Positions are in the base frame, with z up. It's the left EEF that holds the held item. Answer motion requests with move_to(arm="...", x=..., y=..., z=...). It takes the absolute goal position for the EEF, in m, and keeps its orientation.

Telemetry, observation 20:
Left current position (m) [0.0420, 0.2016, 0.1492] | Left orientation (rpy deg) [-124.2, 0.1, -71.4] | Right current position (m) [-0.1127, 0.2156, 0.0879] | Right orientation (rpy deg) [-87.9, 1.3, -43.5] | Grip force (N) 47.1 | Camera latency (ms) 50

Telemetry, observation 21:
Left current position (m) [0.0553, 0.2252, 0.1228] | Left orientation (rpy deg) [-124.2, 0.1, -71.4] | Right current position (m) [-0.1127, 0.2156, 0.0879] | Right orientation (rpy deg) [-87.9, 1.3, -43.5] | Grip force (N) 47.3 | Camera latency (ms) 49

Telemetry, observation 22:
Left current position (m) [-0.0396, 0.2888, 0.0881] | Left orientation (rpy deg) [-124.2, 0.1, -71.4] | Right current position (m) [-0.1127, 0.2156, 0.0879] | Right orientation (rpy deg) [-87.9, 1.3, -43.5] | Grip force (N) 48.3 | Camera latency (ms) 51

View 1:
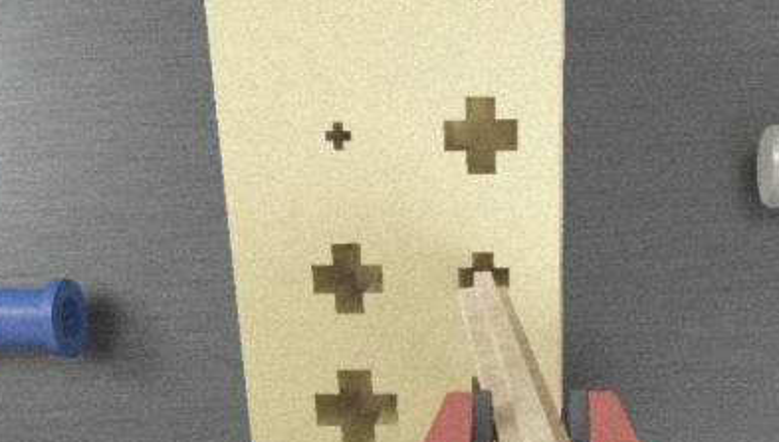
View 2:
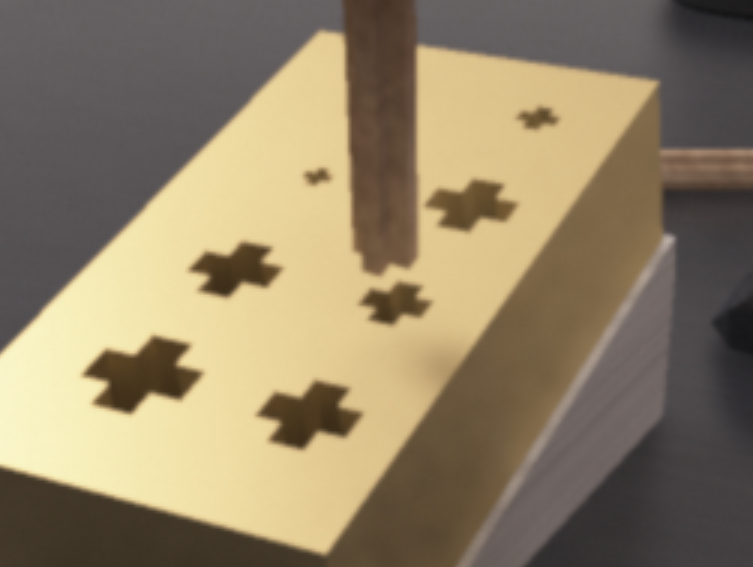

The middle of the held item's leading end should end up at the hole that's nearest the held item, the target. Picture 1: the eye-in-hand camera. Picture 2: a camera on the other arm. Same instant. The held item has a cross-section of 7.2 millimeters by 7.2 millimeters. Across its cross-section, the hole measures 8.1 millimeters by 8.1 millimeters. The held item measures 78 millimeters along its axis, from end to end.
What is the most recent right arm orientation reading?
[-87.9, 1.3, -43.5]
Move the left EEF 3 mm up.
move_to(arm="left", x=-0.0396, y=0.2888, z=0.0911)
